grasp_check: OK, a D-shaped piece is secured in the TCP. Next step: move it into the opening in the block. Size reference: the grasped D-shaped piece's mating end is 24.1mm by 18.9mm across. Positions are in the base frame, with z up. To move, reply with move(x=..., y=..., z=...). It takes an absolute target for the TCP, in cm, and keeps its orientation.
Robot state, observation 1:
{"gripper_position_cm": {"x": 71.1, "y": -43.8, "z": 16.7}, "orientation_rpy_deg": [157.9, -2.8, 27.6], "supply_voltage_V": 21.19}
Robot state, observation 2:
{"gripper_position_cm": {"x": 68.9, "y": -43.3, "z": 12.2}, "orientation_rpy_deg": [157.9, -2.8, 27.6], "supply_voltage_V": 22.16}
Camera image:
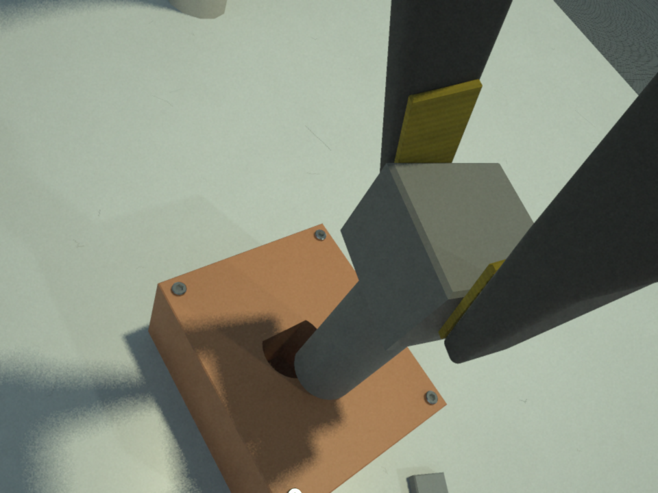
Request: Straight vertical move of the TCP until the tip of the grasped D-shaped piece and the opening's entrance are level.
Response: move(x=68.9, y=-43.3, z=12.0)
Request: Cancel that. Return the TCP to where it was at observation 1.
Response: move(x=71.1, y=-43.8, z=16.7)
